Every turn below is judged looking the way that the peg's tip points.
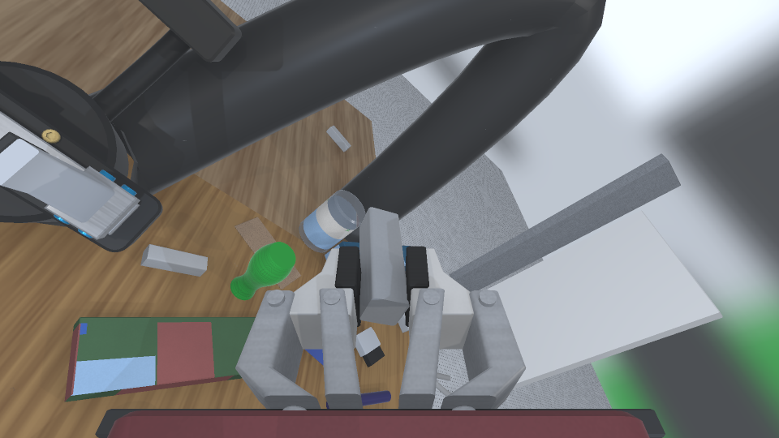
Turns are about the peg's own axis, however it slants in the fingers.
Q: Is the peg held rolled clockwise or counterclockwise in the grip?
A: clockwise
